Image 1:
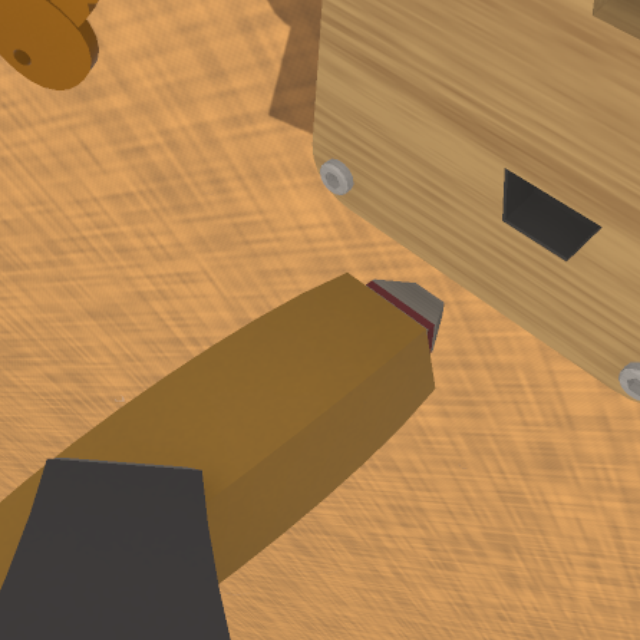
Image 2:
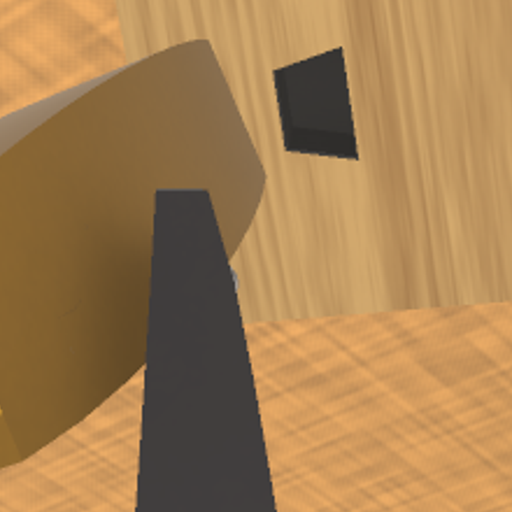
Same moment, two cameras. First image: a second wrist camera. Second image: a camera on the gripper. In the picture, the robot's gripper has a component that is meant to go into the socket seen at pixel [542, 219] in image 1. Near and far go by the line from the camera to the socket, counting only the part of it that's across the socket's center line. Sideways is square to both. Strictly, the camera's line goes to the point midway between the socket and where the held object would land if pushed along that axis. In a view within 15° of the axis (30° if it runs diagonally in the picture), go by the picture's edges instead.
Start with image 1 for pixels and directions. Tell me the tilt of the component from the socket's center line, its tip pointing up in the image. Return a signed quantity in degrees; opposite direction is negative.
-7

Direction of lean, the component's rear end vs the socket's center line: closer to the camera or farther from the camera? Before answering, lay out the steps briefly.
If it were straight, the component would be seen about 56° from end-on
It's seen about 65° from end-on
Its rear end leans 65 - 56 = 9° farther from the camera, so its tip points closer to the camera
Answer: farther

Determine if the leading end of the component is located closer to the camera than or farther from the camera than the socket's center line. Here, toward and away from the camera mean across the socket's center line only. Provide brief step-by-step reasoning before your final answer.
Image 1: tip at (430, 300), socket at (542, 219)
Image 2: tip at (206, 111), socket at (314, 107)
Let g be the gap along the axis, d the offset away from image 1's camera, and s the offset downward in image 1
s ≈ -2.4 mm
In image 1 it looks 16.1 mm out along the axis: 0.74 g + 0.67 d + 0.01 s = 16.1
In image 2 it looks -10.5 mm across the axis (right is positive): -1.0 d + 0.05 s = -10.5
Solving: g = 12.4 mm, d = 10.4 mm
Answer: farther

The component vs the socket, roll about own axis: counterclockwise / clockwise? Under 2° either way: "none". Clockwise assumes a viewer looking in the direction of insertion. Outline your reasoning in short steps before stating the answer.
Across its tip, its midline runs from (417, 291) to (445, 310)
Matched to the socket, that would run from (417, 287) to (445, 313)
So it's rolled about 16° counterclockwise
Answer: counterclockwise
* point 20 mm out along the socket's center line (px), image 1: (441, 319)
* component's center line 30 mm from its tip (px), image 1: (238, 443)
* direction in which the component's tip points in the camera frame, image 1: [0.78, -0.56, 0.27]
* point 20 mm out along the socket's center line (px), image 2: (298, 183)
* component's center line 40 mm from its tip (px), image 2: (54, 237)
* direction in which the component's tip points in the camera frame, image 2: [0.22, -0.12, 0.97]
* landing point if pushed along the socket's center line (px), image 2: (223, 70)
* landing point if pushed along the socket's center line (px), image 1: (488, 245)

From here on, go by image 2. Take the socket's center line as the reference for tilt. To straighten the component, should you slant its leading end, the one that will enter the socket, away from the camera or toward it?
toward

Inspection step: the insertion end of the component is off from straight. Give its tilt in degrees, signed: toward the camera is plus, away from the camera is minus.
-6°
